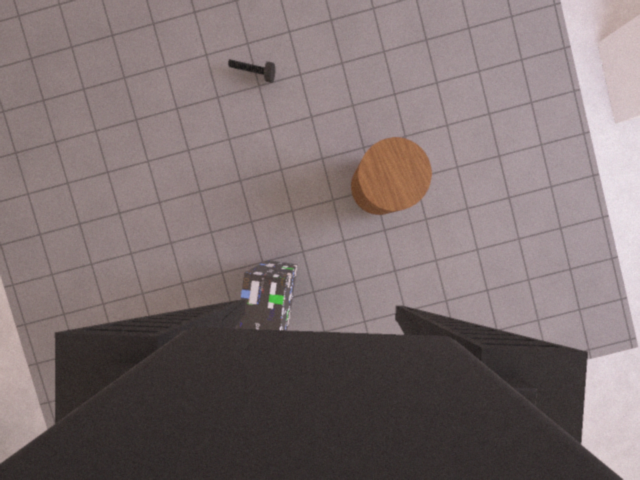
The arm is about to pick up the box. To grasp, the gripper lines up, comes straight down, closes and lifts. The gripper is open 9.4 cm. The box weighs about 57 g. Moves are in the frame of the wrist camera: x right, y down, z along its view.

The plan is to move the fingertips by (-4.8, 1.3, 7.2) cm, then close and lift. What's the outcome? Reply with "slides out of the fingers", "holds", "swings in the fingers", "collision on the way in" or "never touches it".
holds

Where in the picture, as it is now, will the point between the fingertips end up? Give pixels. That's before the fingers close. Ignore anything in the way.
(267, 303)
